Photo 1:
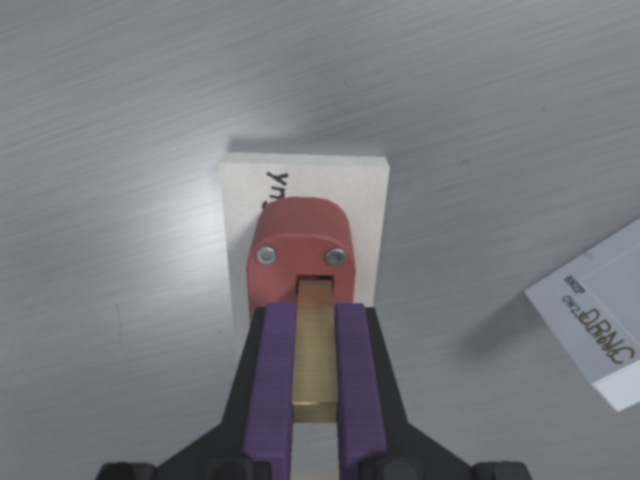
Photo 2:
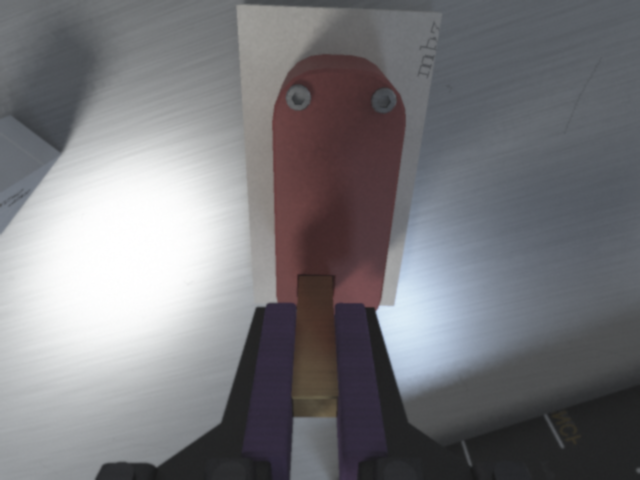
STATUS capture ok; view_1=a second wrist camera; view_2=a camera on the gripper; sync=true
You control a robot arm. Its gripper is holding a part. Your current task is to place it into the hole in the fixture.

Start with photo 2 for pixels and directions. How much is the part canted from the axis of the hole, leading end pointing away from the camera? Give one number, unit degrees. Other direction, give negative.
0
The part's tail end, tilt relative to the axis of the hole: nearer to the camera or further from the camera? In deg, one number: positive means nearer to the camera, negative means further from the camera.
0
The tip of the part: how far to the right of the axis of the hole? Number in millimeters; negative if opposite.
0
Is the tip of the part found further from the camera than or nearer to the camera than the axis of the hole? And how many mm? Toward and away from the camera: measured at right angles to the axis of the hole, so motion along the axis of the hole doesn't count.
1 mm nearer
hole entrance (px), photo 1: (314, 286)
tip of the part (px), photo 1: (315, 288)
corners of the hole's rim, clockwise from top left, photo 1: (296, 274), (333, 275), (332, 297), (296, 296)
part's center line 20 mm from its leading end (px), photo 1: (315, 344)
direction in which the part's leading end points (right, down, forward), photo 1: [-0.01, -0.50, 0.86]
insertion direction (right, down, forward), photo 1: [-0.01, -0.50, 0.87]
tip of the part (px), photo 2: (315, 284)
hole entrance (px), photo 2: (316, 286)
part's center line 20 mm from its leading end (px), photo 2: (315, 339)
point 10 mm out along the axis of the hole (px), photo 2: (315, 311)
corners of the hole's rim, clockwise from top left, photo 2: (297, 274), (335, 275), (333, 297), (297, 296)
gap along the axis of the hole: 0 mm
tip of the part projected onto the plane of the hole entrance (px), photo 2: (315, 283)
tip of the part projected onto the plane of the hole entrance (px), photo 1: (315, 288)
